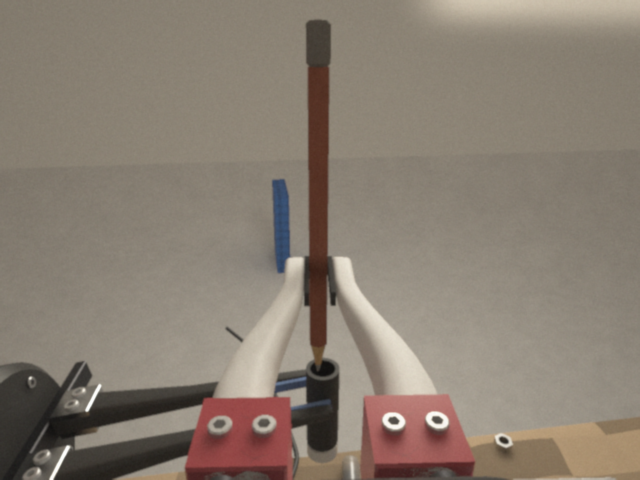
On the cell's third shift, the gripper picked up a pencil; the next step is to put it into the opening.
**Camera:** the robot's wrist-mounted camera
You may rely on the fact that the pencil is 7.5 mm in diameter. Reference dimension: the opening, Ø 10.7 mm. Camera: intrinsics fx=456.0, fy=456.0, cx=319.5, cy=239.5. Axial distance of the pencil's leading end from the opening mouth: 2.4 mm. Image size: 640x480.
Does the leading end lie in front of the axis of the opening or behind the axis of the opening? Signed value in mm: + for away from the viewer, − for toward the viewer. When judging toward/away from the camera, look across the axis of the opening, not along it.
-4.1
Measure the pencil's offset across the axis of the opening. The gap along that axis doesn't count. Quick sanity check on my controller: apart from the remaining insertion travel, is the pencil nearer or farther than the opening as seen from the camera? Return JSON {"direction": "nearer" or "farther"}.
{"direction": "nearer"}
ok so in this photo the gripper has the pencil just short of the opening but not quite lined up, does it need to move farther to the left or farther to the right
farther to the right
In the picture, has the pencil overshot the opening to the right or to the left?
It has overshot to the left.
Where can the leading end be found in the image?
[318, 370]
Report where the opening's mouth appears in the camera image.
[322, 368]
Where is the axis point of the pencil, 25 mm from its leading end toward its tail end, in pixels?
[318, 318]
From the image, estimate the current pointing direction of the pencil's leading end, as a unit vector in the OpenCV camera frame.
[0.00, 0.92, 0.40]
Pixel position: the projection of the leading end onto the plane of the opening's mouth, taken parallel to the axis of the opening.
[318, 375]
